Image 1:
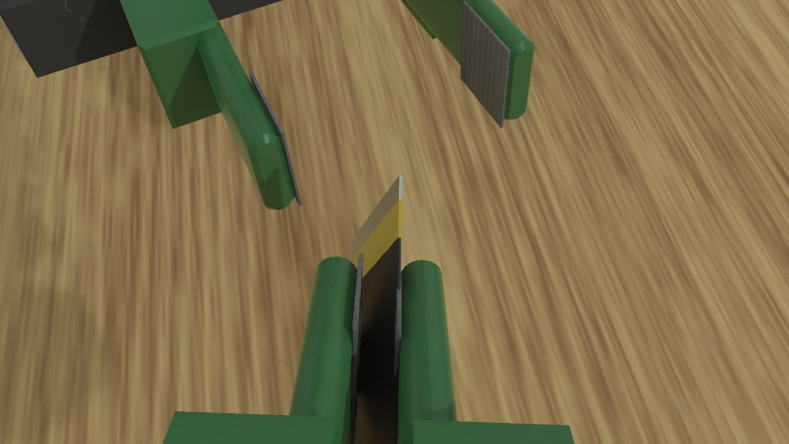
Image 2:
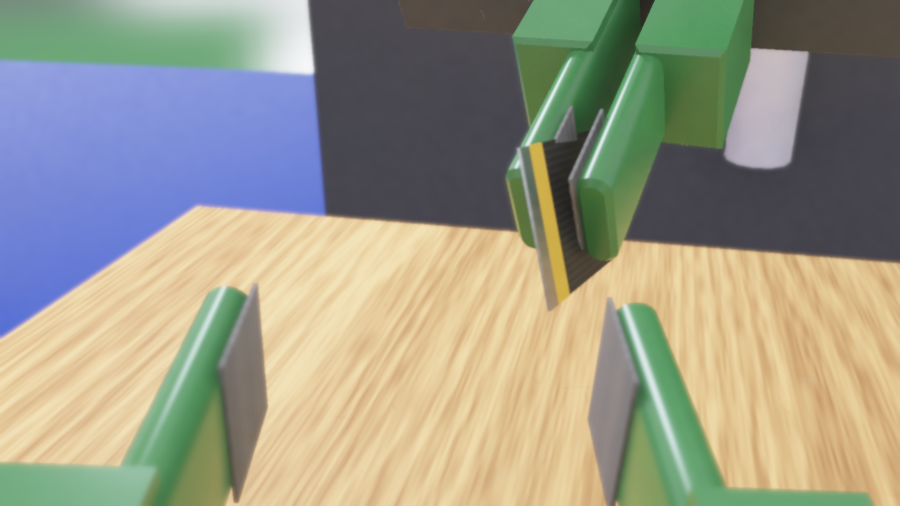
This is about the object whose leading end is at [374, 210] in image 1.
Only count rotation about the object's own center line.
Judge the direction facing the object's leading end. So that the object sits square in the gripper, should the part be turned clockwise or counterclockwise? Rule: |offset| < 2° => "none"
clockwise
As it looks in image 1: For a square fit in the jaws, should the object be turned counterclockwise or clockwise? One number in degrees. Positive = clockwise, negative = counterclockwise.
-16.7
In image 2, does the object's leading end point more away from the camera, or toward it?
toward
